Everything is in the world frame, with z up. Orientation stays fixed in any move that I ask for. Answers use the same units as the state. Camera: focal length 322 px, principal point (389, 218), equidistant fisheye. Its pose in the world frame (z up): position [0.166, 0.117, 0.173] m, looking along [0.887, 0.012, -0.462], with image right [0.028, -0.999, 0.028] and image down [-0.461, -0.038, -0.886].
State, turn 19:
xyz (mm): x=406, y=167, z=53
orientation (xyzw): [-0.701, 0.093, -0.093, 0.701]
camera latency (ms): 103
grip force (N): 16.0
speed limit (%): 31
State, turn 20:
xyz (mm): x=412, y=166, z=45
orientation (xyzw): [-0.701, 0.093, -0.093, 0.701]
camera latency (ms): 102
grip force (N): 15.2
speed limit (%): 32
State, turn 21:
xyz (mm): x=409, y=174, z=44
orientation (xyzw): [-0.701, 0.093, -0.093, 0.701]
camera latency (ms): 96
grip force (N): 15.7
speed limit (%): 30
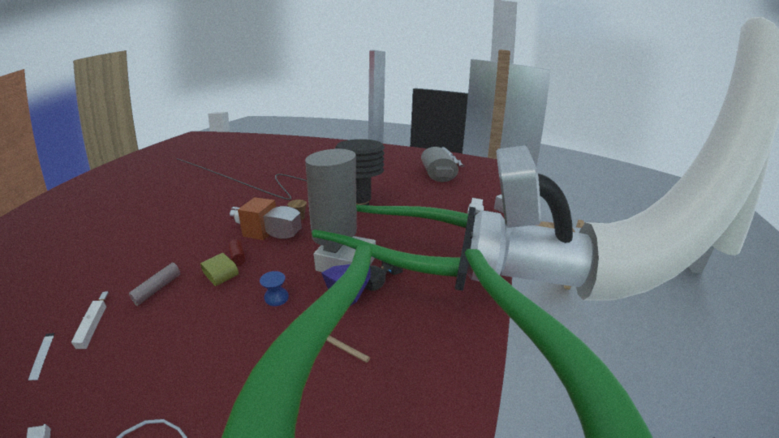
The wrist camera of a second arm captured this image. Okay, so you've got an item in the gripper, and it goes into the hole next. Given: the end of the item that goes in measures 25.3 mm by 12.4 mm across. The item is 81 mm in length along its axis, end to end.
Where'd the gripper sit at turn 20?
x=412, y=166, z=45
